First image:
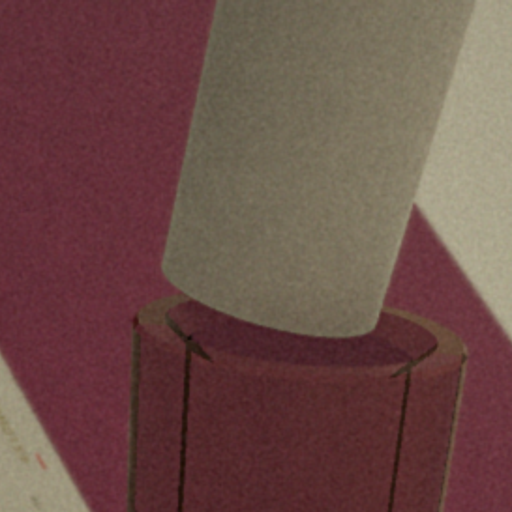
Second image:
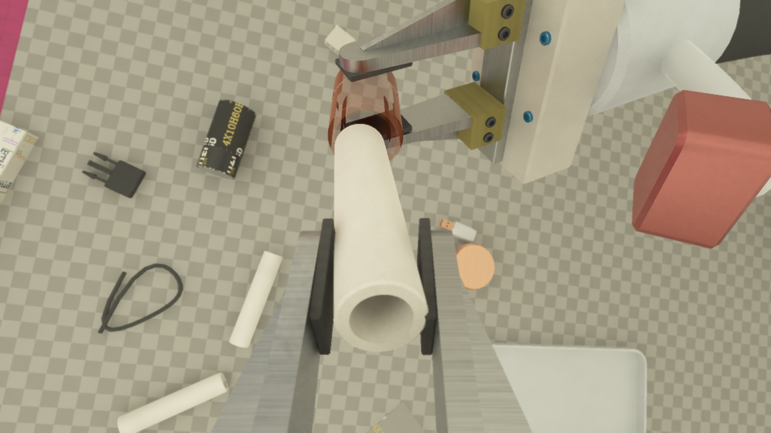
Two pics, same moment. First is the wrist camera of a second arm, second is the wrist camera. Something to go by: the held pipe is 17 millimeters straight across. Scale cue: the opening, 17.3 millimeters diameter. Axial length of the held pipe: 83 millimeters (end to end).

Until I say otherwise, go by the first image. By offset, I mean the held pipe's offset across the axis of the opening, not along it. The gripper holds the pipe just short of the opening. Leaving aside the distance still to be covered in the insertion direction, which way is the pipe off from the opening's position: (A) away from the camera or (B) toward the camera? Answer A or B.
A

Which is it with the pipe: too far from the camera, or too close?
Too far from the camera, 2 mm.

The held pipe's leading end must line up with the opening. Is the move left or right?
right

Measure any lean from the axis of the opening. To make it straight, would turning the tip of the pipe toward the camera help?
Yes

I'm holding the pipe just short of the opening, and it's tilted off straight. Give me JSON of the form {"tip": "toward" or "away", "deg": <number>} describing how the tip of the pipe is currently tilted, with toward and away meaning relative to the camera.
{"tip": "away", "deg": 4.1}

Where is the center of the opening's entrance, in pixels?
(302, 327)

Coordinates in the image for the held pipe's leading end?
(270, 291)

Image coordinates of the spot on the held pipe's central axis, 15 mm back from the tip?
(322, 90)

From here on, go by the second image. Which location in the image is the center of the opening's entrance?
(365, 138)

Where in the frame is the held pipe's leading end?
(359, 148)

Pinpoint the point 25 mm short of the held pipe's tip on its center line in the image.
(363, 180)

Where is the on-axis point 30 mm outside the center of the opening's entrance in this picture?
(365, 191)

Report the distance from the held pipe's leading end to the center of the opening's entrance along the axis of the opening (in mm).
2

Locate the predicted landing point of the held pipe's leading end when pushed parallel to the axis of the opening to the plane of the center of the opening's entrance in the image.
(359, 145)

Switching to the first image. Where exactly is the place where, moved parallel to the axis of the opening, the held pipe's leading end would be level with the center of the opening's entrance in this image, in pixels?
(268, 316)

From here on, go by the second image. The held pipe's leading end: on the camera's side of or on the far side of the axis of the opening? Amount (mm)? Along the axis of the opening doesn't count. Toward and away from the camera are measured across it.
3 mm to the far side

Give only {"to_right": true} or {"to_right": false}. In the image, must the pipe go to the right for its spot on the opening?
{"to_right": true}

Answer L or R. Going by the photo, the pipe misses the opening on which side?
L

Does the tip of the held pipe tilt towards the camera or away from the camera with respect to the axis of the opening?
away

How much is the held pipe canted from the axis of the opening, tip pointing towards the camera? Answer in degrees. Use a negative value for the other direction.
-10.0
